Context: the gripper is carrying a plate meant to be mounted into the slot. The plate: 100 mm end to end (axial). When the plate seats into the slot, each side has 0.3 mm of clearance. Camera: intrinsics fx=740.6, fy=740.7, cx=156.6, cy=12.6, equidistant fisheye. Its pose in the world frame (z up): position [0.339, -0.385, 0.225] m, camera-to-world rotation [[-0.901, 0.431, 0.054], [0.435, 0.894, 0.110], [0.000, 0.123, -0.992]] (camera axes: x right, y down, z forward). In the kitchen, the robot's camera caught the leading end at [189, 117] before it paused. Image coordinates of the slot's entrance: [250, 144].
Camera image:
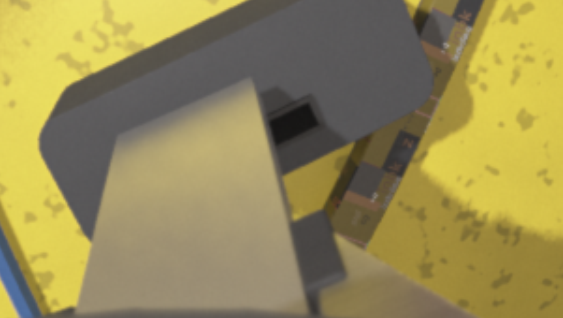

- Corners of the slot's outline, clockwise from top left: [180, 162], [309, 101], [319, 125], [192, 185]
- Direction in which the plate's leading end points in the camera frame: [0.04, -0.23, 0.97]
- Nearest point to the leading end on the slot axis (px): [254, 153]
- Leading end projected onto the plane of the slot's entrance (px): [187, 109]
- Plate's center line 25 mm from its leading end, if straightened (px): [194, 148]
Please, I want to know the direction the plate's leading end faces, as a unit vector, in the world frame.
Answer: [-0.09, -0.08, -0.99]
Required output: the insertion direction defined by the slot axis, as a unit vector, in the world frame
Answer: [0.00, 0.00, -1.00]
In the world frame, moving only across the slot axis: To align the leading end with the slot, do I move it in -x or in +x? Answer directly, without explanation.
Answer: -x
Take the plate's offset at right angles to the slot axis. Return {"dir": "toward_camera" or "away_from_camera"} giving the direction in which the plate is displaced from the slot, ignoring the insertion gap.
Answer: {"dir": "toward_camera"}
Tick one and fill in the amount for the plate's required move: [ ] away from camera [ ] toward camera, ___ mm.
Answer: Away from camera, 14 mm
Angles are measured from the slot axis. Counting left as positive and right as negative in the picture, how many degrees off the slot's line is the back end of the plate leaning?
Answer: 4.1°
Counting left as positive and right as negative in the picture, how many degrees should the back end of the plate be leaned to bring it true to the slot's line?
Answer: -4.1°
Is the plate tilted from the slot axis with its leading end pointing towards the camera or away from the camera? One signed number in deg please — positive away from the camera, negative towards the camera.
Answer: -5.2
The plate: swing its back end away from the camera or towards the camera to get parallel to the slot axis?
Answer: Towards
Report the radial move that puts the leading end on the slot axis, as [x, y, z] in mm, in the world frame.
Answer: [-10.6, 15.4, 0.0]
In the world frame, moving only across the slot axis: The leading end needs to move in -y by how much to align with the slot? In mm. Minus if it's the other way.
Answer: -15
